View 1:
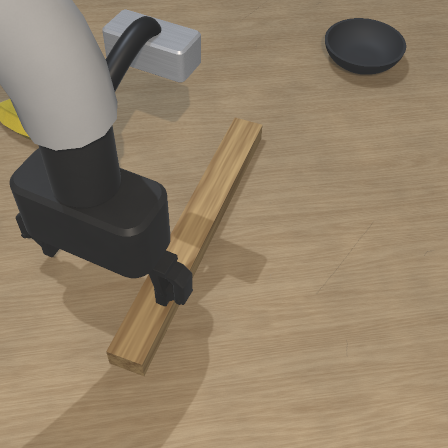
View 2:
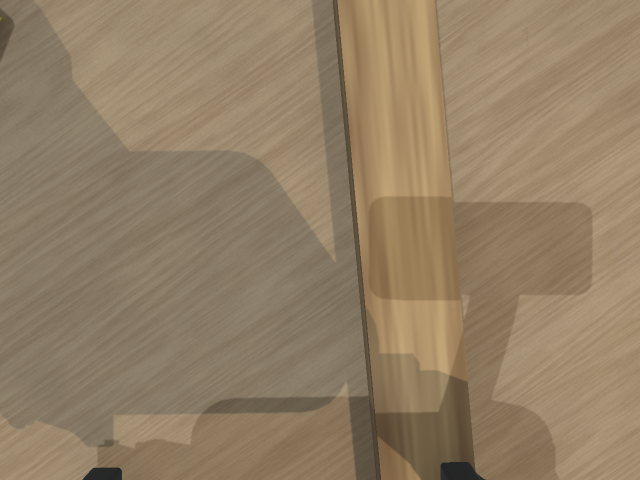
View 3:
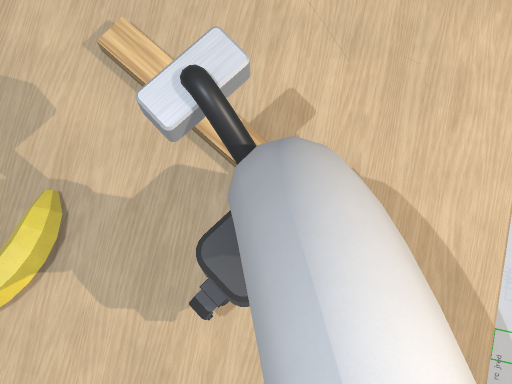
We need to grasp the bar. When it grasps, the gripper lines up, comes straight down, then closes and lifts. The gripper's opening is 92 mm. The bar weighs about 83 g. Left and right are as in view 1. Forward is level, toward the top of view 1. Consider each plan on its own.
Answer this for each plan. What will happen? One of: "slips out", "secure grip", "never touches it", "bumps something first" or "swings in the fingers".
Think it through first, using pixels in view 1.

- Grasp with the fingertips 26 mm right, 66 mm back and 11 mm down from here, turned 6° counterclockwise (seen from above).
Open fingertips: (77, 338) and (194, 378)
Their height above the table: 10 mm
Way in: clear.
The fingers overlap it by 9 mm from their tips.
Width at the pads: 27 mm
Once gripped, the pads press on it head-on.
Weight: about 83 g
Center of mass: (195, 228), 126 mm horizontally from the middle of where it's gripped
The pads can hold that.
Answer: secure grip

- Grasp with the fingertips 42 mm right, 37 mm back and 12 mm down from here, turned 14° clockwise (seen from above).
Open fingertips: (116, 290) and (206, 359)
Their height above the table: 9 mm
Way in: clear.
The fingers overlap it by 10 mm from their tips.
Width at the pads: 34 mm
Once gripped, the pads press on it about 20° from head-on.
Weight: about 83 g
Center of mass: (195, 228), 90 mm horizontally from the middle of where it's gripped
That's more twist than the pads can resist.
Answer: swings in the fingers

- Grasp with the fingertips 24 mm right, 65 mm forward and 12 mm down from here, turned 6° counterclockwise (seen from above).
Open fingertips: (97, 203) and (197, 232)
Their height above the table: 9 mm
Way in: a finger hits the bar at (208, 222).
Answer: bumps something first
